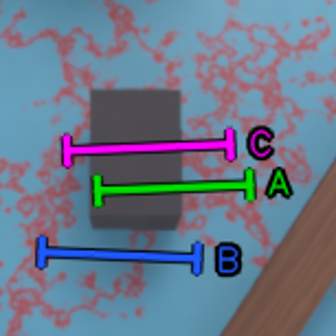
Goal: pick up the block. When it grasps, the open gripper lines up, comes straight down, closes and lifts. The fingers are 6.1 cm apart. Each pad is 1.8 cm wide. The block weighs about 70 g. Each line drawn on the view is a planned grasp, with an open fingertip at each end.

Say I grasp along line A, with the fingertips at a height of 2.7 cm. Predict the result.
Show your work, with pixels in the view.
Open fingertips: (97, 190) and (249, 184)
Way in: a finger hits the block at (92, 205).
Answer: A finger hits the block on the way in.
